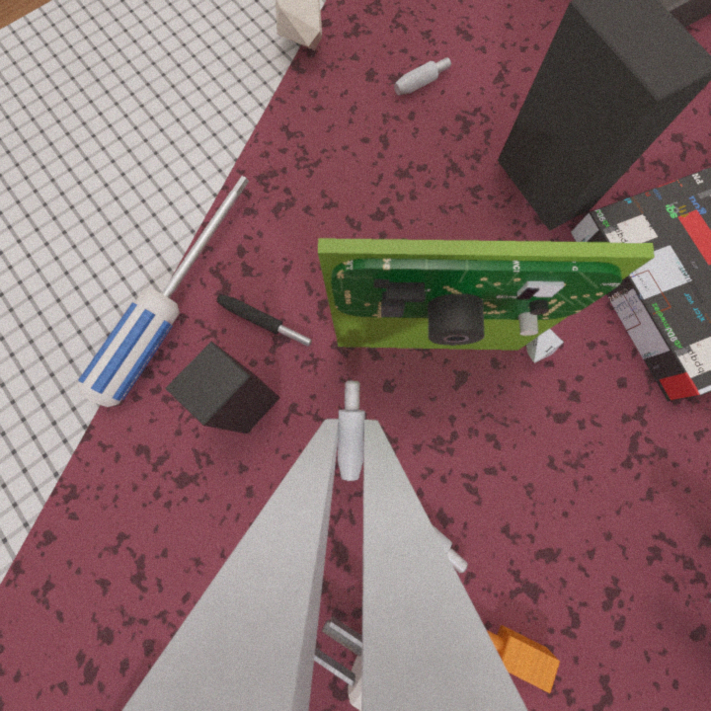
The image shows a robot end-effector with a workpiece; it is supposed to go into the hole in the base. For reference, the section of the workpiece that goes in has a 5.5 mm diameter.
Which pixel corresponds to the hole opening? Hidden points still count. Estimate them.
(456, 338)
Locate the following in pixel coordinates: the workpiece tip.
(352, 381)
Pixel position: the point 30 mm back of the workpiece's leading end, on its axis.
(350, 462)
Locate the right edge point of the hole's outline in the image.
(465, 338)
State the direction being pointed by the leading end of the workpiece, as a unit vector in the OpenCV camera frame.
[0.03, -1.00, 0.02]
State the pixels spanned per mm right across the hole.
3.2
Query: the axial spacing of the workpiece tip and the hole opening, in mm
10.8 mm
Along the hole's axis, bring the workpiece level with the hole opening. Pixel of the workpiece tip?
(353, 352)
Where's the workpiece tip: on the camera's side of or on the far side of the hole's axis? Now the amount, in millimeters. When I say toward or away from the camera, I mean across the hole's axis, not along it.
Far side, 18.7 mm
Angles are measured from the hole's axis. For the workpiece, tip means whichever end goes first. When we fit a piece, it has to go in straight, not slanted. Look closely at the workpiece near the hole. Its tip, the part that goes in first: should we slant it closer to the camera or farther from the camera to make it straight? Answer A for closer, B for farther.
B
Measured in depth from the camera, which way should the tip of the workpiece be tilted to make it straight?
Away from the camera
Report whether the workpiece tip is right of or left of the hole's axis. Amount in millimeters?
Left, 35.6 mm
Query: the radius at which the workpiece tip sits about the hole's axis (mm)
40.2 mm
